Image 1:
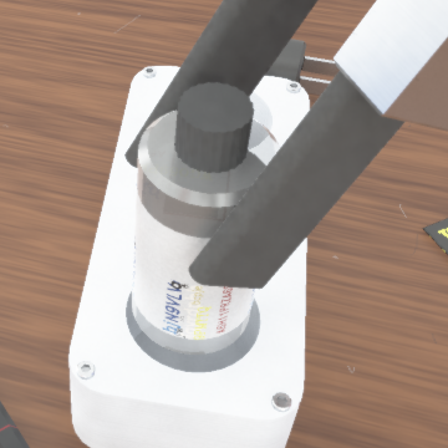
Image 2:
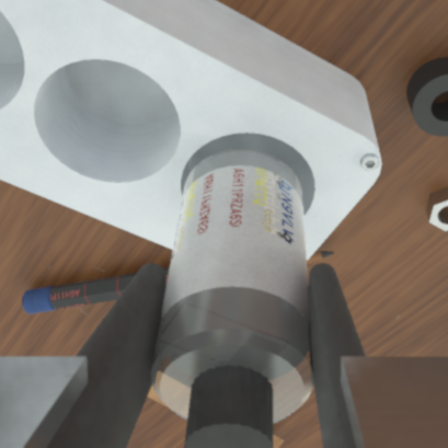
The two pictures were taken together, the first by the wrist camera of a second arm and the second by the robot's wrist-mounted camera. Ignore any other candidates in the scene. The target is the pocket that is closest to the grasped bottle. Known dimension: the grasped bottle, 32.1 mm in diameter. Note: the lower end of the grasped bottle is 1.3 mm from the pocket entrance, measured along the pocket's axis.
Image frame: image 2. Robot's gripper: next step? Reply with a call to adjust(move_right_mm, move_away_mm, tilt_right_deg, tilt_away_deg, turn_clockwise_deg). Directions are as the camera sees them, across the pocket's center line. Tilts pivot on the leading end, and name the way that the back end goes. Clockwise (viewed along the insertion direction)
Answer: adjust(1.2, -0.4, 0, 0, 0)

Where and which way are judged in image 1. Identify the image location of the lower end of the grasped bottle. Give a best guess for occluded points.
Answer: [189, 308]

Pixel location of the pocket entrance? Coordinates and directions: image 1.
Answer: [192, 314]

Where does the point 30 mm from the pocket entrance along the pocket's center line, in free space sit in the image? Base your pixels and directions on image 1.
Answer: [201, 245]

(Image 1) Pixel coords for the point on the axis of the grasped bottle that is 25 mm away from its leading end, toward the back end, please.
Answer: [197, 251]

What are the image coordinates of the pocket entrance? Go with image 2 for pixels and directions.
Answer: [248, 189]

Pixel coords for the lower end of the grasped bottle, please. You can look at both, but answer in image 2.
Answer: [243, 193]

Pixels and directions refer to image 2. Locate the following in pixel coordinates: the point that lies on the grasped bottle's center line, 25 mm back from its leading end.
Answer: [239, 257]

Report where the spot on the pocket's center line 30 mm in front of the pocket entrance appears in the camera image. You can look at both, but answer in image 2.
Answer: [244, 267]

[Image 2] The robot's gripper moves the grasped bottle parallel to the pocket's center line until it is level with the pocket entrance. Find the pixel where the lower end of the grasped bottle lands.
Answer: [243, 190]

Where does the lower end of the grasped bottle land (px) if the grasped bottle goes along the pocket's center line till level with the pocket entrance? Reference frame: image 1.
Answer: [189, 310]
